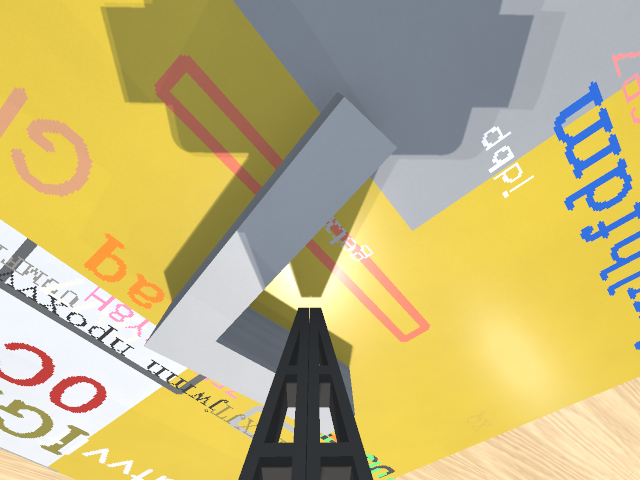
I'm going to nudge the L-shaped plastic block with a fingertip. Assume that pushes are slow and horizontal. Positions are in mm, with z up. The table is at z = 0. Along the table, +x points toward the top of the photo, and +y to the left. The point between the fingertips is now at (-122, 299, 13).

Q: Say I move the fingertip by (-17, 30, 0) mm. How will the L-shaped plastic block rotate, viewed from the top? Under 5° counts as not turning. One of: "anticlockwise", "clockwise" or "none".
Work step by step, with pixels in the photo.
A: The push goes from (309, 322) to (233, 355).
In the photo, it goes mostly left.
The center of mass is at (267, 299).
The push's line passes below the center of mass.
Pushing left, below the center of mass, turns it clockwise.
Answer: clockwise

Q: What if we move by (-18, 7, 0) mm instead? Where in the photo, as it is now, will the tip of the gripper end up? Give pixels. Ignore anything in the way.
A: (293, 356)
